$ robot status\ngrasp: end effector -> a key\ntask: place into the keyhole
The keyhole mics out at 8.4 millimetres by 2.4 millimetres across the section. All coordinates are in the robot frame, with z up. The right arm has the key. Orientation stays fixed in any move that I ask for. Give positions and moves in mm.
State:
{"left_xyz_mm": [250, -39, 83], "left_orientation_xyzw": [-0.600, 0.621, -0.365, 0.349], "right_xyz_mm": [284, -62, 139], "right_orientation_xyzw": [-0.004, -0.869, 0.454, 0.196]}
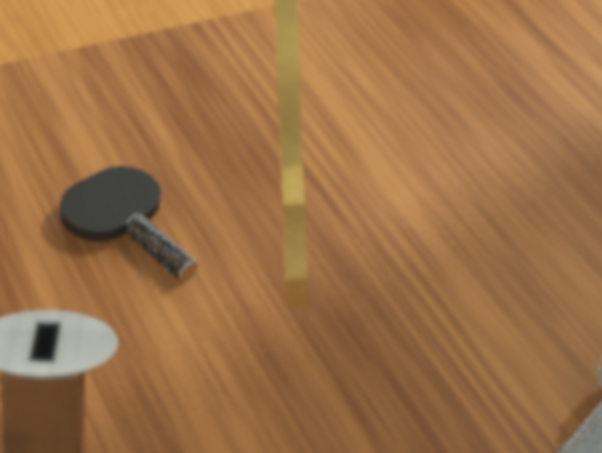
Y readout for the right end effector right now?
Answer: -62
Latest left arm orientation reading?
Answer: [-0.600, 0.621, -0.365, 0.349]
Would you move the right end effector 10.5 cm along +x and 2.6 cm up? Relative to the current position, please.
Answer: [105, 0, 26]
